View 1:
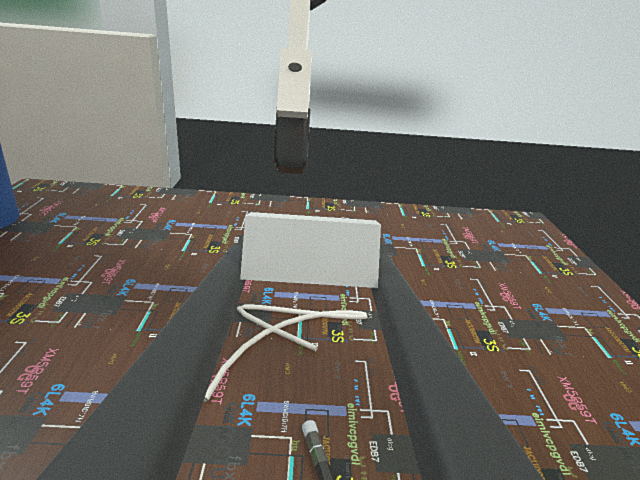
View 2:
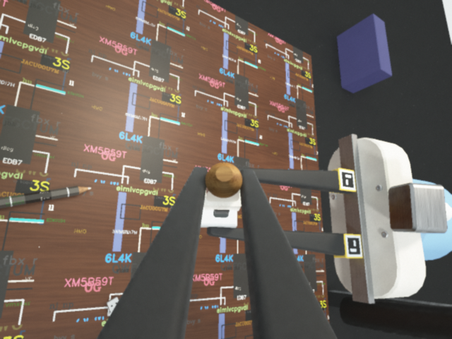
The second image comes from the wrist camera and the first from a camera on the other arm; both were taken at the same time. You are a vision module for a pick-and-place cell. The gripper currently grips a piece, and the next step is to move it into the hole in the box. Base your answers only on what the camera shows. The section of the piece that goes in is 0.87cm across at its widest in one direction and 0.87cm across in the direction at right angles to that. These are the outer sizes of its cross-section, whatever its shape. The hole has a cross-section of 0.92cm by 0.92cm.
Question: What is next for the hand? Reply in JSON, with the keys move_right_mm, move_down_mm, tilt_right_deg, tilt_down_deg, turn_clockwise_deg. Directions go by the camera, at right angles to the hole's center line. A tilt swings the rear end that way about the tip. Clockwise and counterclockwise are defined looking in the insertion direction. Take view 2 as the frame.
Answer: {"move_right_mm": 0.0, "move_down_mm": 0.1, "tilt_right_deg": 0, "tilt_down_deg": 0, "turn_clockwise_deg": 0}
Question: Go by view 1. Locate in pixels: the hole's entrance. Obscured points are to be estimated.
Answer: (286, 218)
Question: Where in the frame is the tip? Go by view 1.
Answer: (289, 170)
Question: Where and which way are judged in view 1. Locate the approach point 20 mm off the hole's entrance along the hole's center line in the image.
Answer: (291, 143)
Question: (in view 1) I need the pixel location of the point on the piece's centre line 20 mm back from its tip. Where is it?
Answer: (294, 96)
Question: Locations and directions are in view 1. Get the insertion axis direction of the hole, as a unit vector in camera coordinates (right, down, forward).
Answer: [-0.06, 0.99, -0.09]
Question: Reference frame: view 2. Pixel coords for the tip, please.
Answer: (221, 206)
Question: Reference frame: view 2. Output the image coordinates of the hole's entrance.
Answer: (221, 209)
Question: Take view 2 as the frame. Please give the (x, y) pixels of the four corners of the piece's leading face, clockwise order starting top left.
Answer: (215, 200), (227, 200), (227, 212), (215, 212)
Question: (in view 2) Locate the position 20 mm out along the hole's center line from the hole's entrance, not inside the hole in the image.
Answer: (221, 204)
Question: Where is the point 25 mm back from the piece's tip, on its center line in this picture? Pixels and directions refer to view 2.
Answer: (222, 198)
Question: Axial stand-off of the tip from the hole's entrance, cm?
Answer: 1.28 cm
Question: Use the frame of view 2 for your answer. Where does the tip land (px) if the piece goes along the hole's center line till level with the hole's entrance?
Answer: (221, 209)
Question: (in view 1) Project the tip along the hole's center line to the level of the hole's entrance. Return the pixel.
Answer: (286, 219)
